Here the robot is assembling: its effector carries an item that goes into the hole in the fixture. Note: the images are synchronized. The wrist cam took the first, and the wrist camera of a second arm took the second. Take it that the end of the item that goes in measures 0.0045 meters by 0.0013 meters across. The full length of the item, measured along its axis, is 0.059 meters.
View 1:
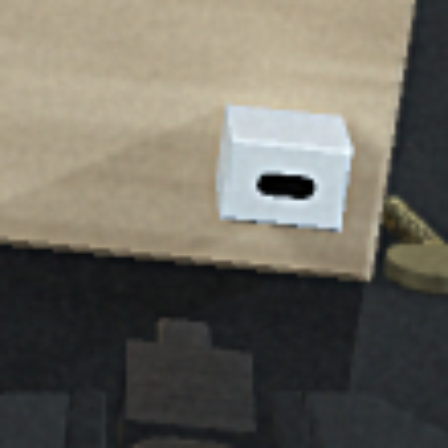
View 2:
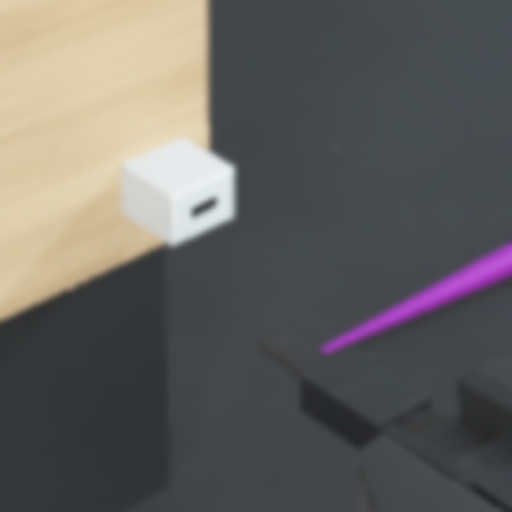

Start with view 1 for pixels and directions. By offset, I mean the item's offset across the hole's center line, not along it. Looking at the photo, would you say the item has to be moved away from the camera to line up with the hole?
No
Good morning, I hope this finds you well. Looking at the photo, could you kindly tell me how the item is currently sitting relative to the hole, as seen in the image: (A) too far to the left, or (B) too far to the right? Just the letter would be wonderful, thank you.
A
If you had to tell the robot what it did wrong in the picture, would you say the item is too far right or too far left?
I'd say it's too far left.
